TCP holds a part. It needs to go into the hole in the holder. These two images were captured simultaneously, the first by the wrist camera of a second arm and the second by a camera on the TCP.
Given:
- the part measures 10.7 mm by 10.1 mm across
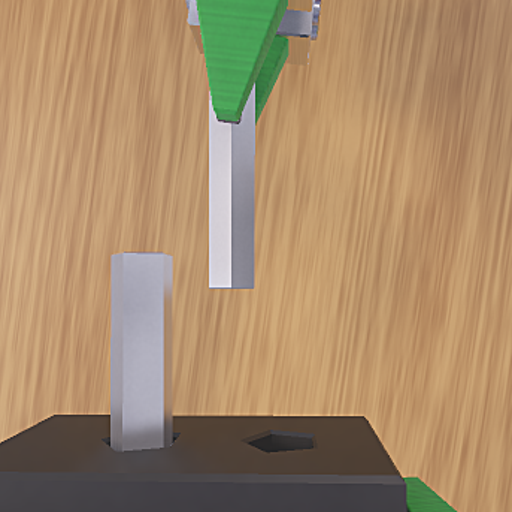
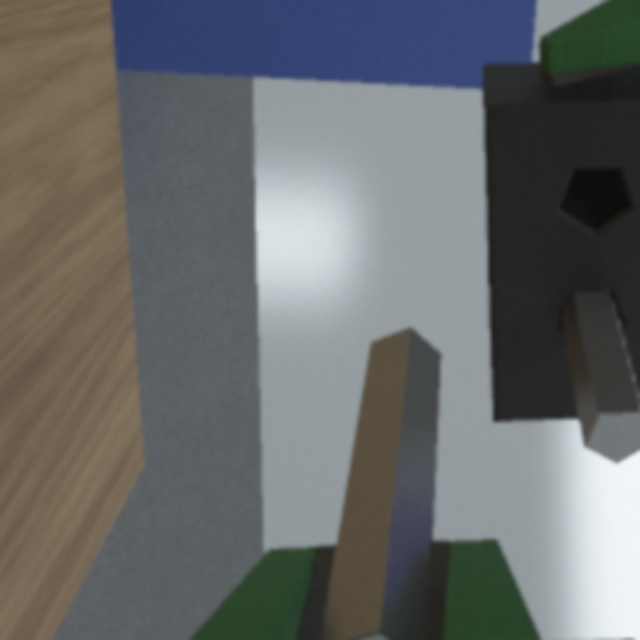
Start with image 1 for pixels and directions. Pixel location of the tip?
[231, 288]

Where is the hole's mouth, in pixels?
[281, 440]

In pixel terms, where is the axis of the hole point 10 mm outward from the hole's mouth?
[281, 381]

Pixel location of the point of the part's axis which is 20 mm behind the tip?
[232, 203]

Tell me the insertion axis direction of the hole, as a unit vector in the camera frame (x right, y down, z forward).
[0.00, 1.00, -0.03]

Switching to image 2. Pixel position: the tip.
[404, 356]

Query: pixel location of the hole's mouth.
[595, 199]

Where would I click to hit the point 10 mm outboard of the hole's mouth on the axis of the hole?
[604, 226]

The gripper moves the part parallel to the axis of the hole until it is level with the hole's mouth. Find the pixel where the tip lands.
[413, 266]

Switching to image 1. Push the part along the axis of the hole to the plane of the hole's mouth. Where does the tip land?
[232, 401]

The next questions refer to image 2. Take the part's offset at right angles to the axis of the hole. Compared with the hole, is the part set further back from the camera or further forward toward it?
Further back

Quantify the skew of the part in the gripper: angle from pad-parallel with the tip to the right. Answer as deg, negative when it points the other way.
0

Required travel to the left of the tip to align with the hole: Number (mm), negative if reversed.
-32.6

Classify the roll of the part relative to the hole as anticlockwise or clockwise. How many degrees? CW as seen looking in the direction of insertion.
Anticlockwise, 22 degrees

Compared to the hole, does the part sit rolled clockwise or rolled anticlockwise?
Anticlockwise
